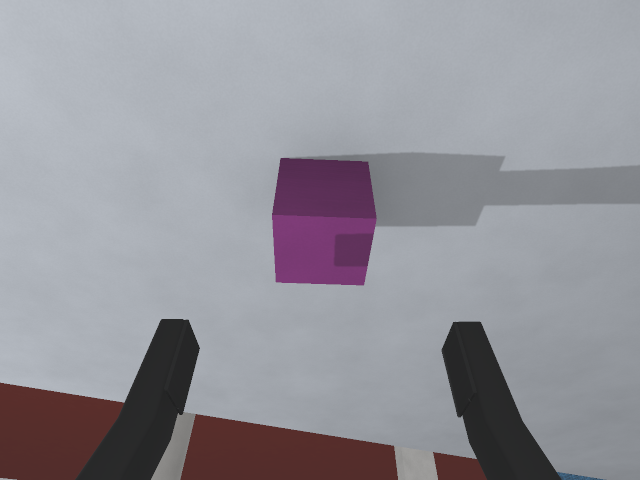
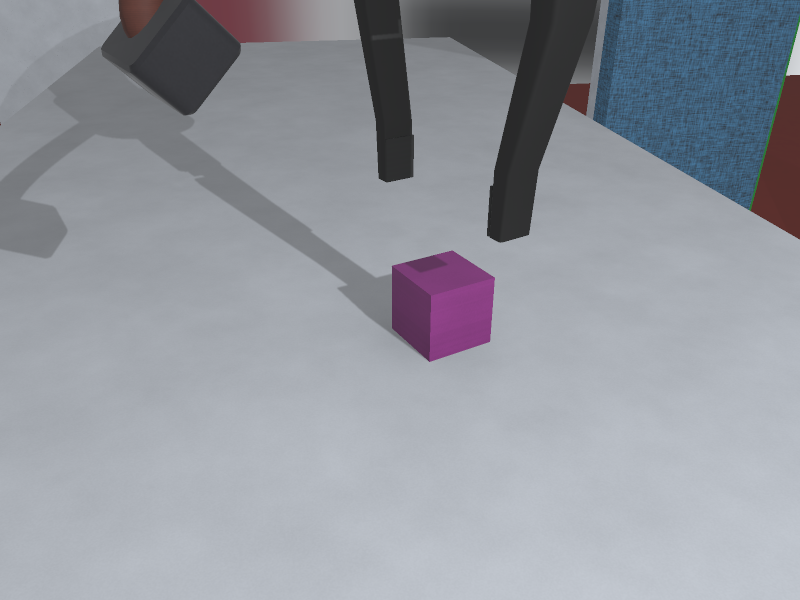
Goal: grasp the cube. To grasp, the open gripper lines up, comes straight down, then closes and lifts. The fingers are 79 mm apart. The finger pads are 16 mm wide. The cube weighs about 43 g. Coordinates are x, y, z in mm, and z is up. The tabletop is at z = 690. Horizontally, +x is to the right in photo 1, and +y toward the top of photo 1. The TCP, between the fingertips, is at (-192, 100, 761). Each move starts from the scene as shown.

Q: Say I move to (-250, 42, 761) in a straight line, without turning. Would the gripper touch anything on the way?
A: No.

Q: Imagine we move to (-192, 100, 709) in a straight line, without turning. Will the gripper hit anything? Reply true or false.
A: false

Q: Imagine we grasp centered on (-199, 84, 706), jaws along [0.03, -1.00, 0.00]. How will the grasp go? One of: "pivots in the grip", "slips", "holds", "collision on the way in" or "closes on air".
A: holds

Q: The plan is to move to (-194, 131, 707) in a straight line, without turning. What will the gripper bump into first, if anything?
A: Nothing

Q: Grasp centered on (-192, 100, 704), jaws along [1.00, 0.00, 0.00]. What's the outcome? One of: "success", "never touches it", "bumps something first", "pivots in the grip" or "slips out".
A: success

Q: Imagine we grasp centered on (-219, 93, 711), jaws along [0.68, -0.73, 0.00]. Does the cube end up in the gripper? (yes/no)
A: no

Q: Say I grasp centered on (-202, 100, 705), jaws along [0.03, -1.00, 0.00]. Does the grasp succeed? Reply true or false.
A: true

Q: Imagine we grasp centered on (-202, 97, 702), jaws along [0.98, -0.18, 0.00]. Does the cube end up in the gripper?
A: Yes.

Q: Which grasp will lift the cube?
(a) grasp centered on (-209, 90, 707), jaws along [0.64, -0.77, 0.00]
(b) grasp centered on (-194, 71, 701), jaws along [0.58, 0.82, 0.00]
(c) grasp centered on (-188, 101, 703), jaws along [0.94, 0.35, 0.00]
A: (c)

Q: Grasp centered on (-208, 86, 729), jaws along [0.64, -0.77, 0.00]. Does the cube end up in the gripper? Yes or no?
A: No

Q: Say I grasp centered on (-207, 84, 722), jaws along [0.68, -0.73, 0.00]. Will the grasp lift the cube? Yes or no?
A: No

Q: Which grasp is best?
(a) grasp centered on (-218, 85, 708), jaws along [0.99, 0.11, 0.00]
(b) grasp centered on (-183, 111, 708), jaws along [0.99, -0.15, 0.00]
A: (b)
